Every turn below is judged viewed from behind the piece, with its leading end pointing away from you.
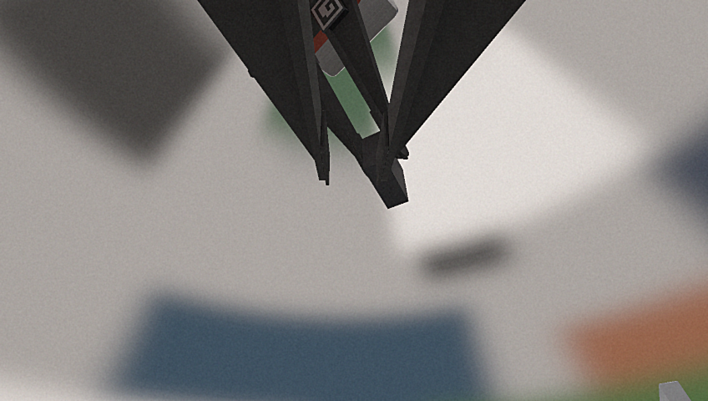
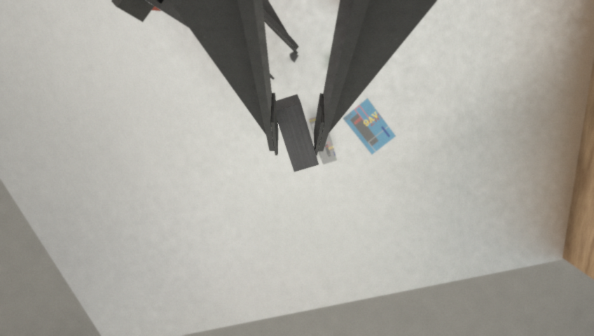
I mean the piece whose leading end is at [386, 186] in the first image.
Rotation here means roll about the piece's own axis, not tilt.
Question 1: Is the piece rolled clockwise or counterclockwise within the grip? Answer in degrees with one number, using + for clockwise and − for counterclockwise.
-17
